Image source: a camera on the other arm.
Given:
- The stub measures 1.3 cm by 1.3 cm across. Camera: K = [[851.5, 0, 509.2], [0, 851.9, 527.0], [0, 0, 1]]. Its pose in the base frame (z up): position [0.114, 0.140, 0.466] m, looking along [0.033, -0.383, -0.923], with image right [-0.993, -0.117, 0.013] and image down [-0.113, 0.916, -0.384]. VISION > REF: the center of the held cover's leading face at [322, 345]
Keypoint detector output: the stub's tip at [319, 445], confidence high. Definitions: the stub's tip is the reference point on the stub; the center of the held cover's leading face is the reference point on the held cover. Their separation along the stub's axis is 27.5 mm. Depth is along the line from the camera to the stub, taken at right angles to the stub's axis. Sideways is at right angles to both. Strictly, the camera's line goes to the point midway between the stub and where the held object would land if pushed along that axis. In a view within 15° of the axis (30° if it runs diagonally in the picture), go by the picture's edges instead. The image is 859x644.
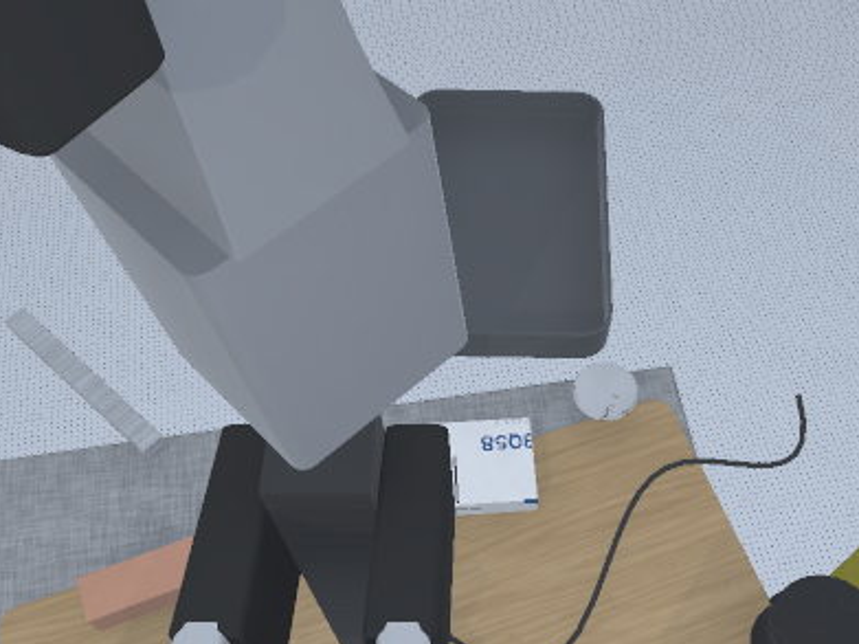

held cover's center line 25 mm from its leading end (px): [214, 84]
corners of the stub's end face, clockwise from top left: [272, 401], [377, 401], [369, 493], [258, 493]
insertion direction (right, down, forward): [0.00, 0.45, 0.89]
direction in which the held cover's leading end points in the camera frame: [0.07, 0.45, 0.89]
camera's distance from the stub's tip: 10.5 cm
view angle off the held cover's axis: 42°
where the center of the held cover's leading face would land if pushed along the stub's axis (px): [368, 497]

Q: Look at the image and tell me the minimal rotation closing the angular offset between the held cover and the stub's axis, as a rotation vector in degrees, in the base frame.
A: [1, -4, 0]

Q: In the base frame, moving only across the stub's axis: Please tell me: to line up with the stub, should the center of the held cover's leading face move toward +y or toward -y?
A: -y

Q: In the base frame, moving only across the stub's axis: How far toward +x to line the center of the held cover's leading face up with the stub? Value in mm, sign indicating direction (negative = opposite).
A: 7.2

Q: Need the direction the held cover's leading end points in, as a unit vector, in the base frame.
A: [-0.09, 0.06, -0.99]

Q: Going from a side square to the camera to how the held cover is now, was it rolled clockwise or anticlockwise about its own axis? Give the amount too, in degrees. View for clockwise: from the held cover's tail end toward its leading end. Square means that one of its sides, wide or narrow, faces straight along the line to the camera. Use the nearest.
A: anticlockwise, 21°

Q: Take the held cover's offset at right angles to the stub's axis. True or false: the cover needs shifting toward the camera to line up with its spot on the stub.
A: False

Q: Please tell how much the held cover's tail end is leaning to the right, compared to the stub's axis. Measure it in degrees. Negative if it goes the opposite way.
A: -4

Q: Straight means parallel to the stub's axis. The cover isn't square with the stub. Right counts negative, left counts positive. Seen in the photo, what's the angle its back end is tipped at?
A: 4°
